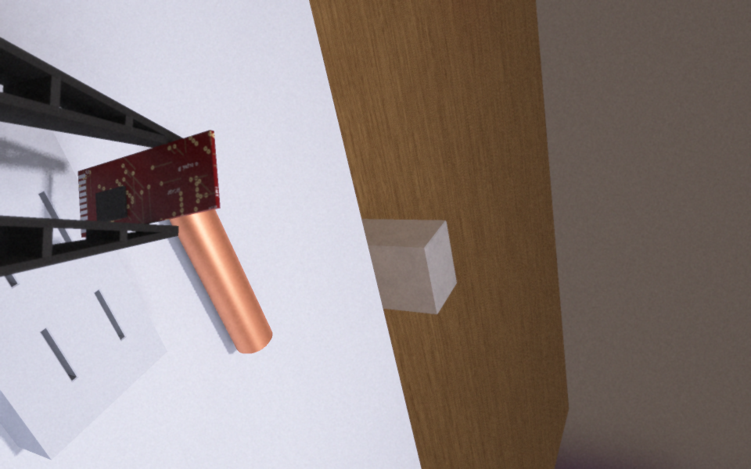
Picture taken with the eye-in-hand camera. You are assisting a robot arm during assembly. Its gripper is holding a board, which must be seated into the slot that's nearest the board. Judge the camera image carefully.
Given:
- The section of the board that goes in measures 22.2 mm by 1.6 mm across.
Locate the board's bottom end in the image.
(81, 204)

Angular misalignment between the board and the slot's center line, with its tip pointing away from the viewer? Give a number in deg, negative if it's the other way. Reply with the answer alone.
-1

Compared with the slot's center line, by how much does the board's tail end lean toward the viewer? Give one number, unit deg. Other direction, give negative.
-1

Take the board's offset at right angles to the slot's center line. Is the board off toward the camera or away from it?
toward

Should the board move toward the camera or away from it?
away

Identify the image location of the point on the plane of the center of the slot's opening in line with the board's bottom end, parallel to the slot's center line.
(50, 204)

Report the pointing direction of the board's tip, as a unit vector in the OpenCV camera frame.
[-0.87, 0.14, 0.47]

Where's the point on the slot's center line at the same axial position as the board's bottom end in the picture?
(88, 222)

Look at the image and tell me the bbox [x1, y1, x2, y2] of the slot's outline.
[39, 191, 75, 250]

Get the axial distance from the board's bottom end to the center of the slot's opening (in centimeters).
1.77 cm

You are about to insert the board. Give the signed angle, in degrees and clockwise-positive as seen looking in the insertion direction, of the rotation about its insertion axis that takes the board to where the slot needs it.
-32°

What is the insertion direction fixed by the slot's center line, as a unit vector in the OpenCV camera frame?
[-0.87, -0.02, 0.50]

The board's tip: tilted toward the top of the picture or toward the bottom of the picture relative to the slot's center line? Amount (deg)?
Down, 10°

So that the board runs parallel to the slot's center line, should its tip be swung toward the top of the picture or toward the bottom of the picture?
Up

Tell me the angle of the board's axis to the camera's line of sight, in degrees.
35°

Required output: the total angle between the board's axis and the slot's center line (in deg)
10°
